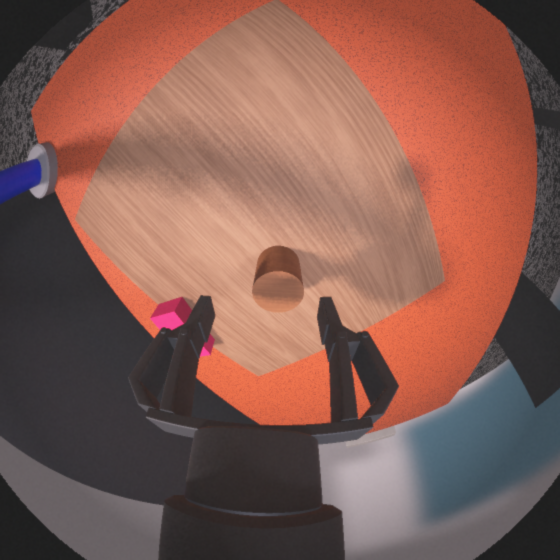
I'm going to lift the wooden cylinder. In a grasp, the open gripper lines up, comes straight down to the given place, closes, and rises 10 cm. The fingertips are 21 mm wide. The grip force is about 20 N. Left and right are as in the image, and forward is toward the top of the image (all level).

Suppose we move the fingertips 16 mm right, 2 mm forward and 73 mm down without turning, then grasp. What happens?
It slips out as the fingers close.
